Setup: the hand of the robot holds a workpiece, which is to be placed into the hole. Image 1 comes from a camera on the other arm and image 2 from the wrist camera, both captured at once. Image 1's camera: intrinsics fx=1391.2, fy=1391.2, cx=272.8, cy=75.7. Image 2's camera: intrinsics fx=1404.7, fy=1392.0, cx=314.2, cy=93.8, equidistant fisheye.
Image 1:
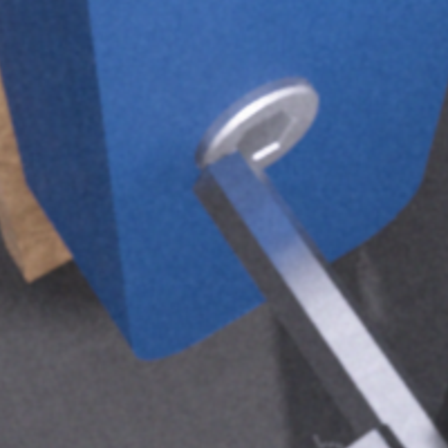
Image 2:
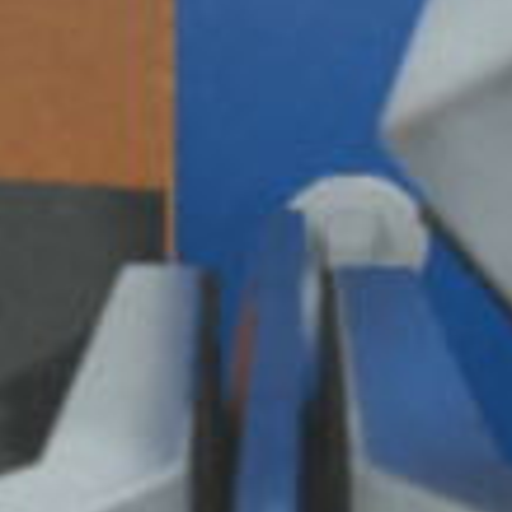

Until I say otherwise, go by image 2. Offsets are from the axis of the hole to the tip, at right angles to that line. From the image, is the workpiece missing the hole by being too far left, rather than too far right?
Yes
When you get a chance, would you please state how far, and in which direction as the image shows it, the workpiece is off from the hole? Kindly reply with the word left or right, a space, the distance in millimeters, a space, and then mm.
left 6 mm
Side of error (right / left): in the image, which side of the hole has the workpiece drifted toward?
Left
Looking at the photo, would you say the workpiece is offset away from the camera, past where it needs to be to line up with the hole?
No
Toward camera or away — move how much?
2 mm away from the camera.
